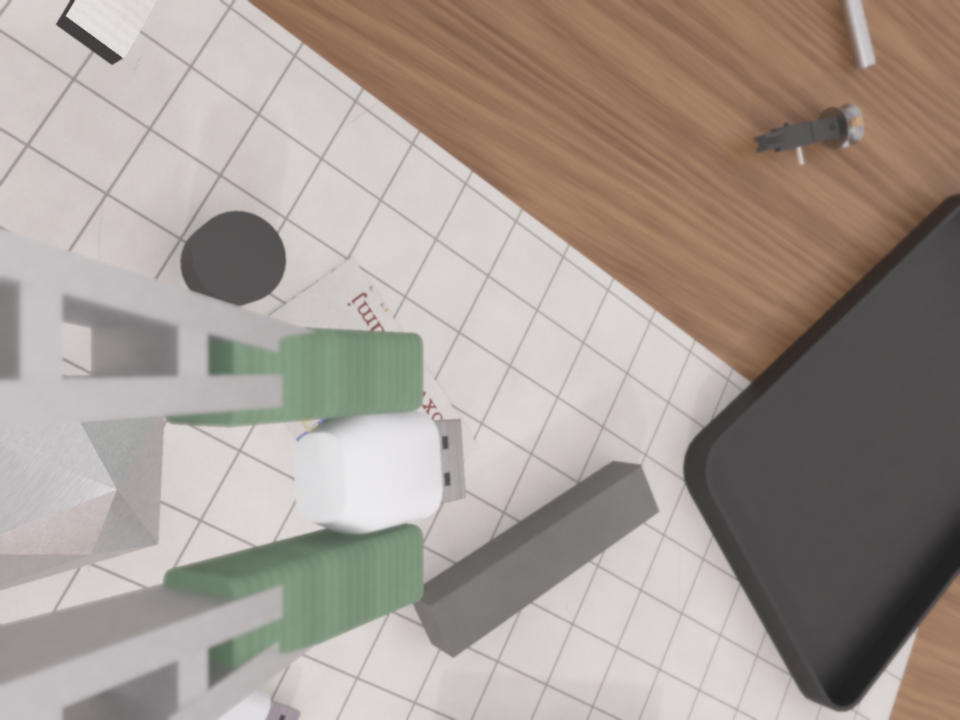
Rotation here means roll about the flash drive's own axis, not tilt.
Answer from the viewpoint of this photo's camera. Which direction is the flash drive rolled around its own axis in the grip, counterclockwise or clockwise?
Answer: counterclockwise
